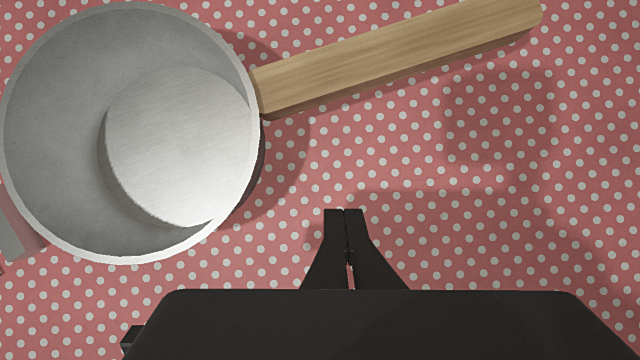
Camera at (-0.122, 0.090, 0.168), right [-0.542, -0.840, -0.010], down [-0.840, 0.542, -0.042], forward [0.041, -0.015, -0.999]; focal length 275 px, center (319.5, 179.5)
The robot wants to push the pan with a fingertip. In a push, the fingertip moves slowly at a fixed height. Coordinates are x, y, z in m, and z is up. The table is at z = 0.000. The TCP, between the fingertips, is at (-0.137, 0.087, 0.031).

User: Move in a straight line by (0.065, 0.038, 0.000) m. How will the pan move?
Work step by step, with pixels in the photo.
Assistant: The push goes from (342, 214) to (208, 146).
In the photo, it goes mostly left.
The center of mass is at (185, 134). Projected to the push's height, it's at (172, 129).
The push's line passes through the center of mass.
Pushing left, through the center of mass, slides it with almost no turn.
Answer: It slides along with almost no turn.
